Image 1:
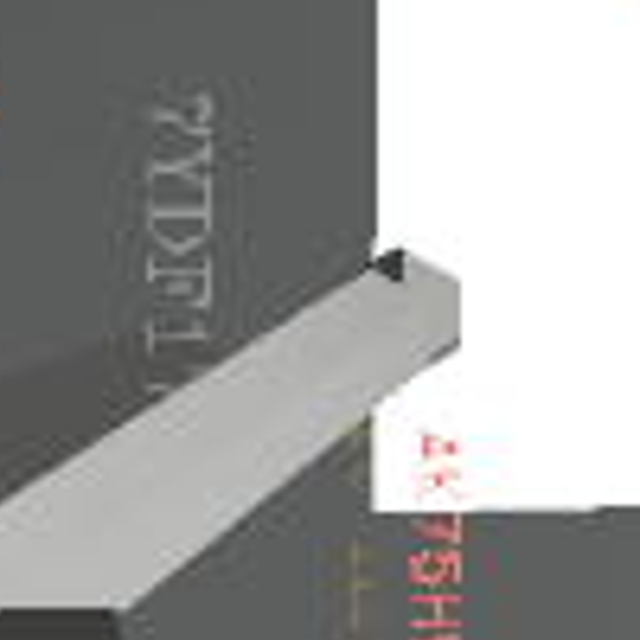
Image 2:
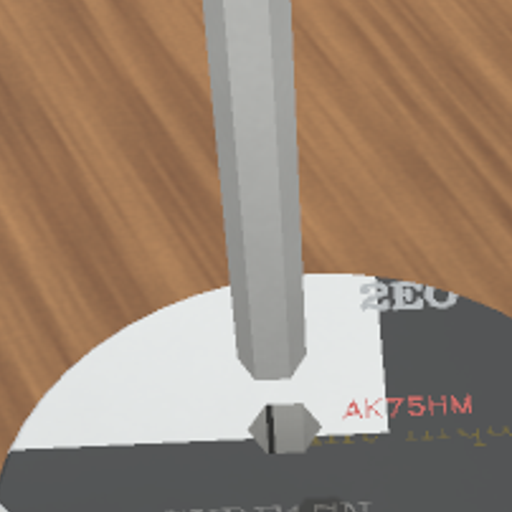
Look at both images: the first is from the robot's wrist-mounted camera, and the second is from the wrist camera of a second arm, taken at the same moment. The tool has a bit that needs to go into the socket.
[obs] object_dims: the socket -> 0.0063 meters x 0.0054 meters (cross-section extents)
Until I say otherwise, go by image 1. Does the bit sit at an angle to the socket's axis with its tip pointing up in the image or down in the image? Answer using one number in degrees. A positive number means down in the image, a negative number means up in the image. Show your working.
Tip at (373, 333)
30 mm back along its center line: (141, 499)
If it were straight, that would be at (204, 496)
The difference has a component of 2.1 px down in the image
At about 30.32 px/mm, that's 2.1 / 30.32 = 0.1 mm
Its back end leans asin(0.1 / 30) = 0° that way
=> 0

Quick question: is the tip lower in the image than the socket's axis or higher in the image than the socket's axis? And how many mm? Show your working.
Tip at (373, 333), socket at (398, 315)
Gap along the axis ≈ 7.9 mm
Pushed straight in, it lands at (407, 300)
Its miss has a component of 15.0 px up in the image
Scale that way ≈ 22.65 px/mm
Offset = 15.0 / 22.65 = 0.7 mm
=> higher, 0.7 mm

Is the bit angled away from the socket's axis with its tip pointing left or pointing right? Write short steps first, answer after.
Tip at (373, 333)
30 mm back along its center line: (141, 499)
If it were straight, that would be at (204, 496)
The difference has a component of 63.6 px left
At about 30.39 px/mm, that's 63.6 / 30.39 = 2.1 mm
Its back end leans asin(2.1 / 30) = 4° that way, so its tip points right
=> right

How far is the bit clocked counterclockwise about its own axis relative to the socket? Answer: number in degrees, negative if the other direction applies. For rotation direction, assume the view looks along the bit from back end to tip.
0
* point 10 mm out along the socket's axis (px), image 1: (354, 358)
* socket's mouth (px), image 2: (284, 428)
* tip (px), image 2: (272, 359)
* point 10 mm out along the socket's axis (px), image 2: (279, 344)
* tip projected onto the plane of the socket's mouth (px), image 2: (276, 425)
